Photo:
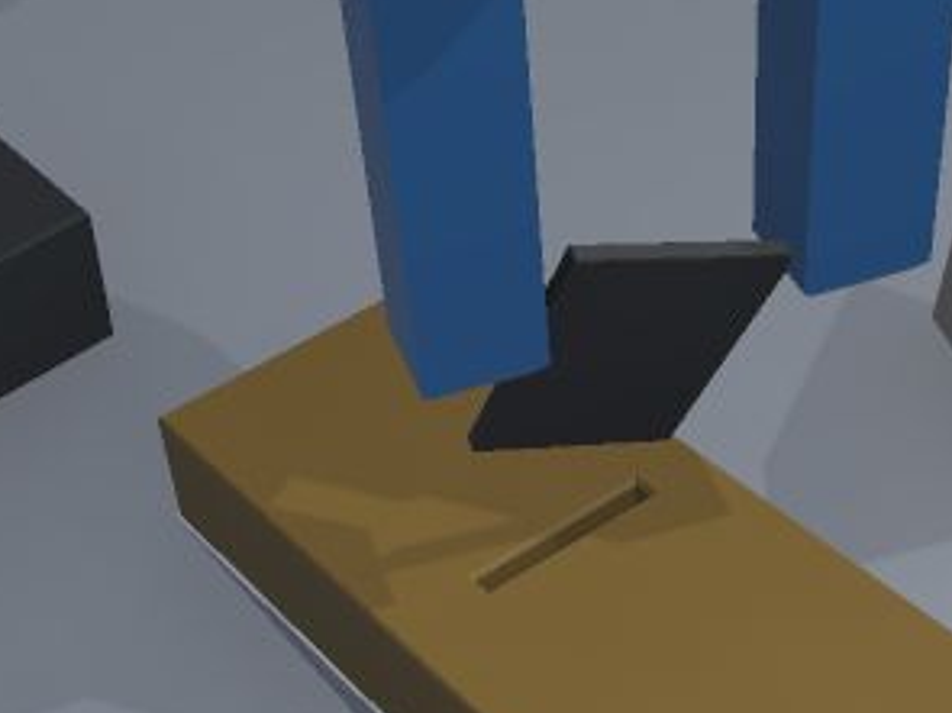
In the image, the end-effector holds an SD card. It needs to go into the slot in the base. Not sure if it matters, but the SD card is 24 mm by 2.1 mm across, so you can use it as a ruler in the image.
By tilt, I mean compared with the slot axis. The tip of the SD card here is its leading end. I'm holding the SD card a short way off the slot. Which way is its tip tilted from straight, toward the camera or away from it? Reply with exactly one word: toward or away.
away
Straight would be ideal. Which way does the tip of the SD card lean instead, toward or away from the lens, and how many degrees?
Away from the lens, 14°
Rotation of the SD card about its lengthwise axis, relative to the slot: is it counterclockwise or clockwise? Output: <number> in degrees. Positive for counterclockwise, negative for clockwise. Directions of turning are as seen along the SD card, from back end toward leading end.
-21
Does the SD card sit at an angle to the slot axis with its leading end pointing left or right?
Left
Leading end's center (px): [569, 439]
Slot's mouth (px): [563, 534]
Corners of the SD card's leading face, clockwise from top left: [467, 437], [662, 426], [668, 441], [471, 453]
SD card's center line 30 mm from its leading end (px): [677, 263]
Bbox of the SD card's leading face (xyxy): [467, 426, 668, 453]
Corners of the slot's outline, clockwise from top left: [473, 576], [635, 481], [650, 492], [487, 589]
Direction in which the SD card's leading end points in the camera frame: [-0.22, 0.44, 0.87]
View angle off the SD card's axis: 41°
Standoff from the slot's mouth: 16 mm
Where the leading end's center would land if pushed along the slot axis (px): [572, 540]
